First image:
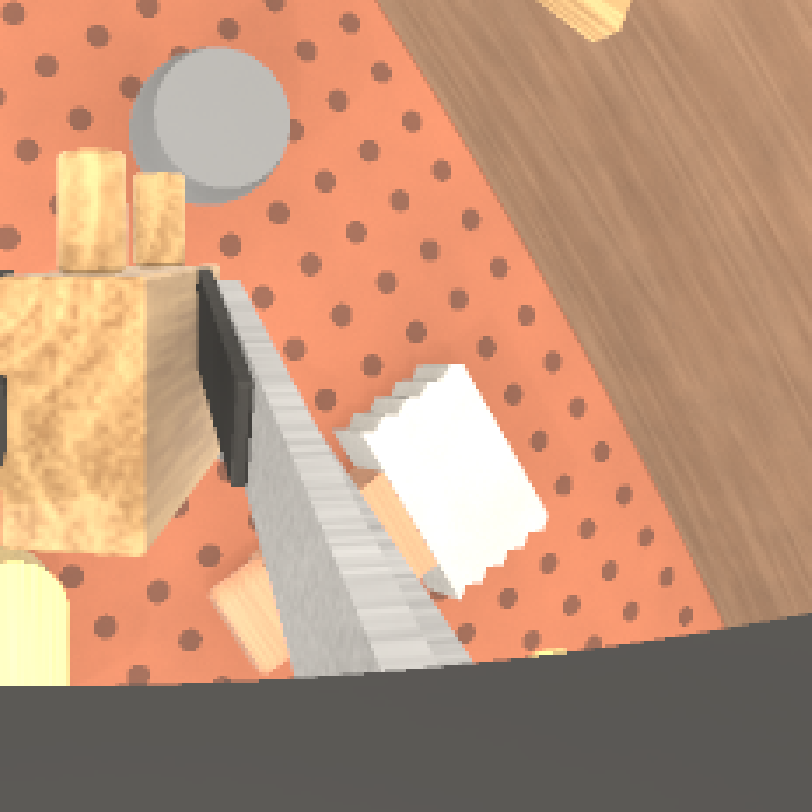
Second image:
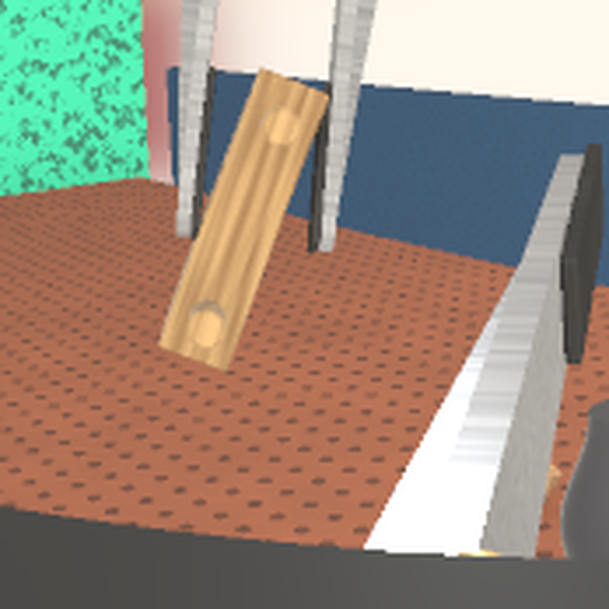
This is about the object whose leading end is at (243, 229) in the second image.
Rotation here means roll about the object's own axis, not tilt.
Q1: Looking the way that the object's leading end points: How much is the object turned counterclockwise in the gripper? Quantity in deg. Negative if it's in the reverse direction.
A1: 15
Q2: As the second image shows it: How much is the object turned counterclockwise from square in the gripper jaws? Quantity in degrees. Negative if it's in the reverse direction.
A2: -15
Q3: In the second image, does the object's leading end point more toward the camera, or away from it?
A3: Toward
